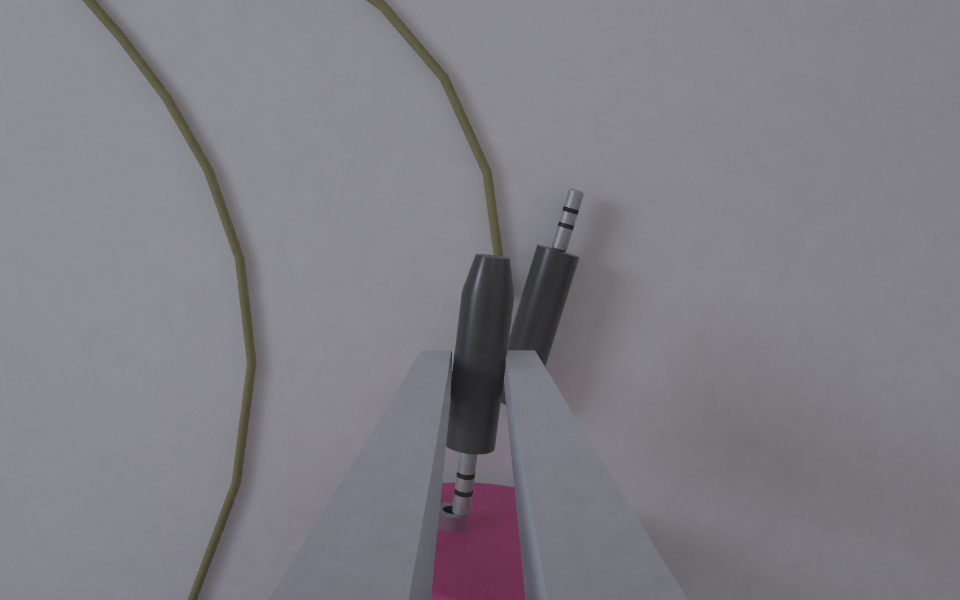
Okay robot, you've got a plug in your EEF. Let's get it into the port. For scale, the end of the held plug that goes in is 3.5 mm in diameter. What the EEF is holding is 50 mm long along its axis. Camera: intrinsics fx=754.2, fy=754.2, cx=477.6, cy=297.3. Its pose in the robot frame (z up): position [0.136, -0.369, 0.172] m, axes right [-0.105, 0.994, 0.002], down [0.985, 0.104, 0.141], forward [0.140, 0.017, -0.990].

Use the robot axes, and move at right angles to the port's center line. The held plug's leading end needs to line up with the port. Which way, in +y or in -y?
-y
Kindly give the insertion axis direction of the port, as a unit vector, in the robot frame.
[1.00, 0.00, 0.00]
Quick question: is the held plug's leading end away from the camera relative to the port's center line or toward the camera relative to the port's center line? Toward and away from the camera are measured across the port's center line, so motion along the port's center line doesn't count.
Toward
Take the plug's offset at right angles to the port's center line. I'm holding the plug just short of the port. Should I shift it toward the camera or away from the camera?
I should shift it away from the camera.
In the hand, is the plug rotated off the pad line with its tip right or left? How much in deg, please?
Left, 6.9°
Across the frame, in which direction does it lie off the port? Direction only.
right
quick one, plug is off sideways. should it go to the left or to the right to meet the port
to the left
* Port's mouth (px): (451, 509)
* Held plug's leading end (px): (460, 514)
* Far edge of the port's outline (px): (452, 506)
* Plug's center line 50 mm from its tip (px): (492, 258)
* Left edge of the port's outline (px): (442, 508)
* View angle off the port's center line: 66.1°
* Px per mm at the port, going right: 4.9
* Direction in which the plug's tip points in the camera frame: [-0.12, 0.98, 0.14]
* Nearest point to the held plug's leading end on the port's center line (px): (453, 498)
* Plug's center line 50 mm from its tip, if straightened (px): (488, 258)
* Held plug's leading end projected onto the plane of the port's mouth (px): (459, 526)
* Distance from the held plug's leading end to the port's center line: 7.5 mm
